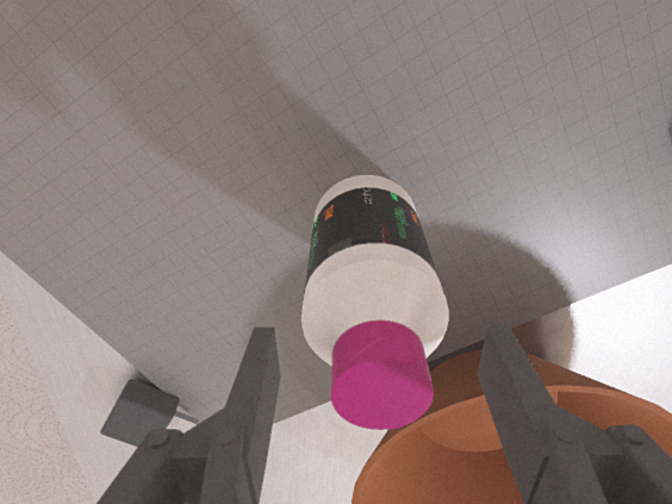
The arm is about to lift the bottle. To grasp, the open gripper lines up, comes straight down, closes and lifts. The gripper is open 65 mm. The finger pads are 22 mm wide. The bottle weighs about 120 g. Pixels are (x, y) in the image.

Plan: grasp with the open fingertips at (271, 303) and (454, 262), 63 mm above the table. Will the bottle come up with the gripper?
Yes
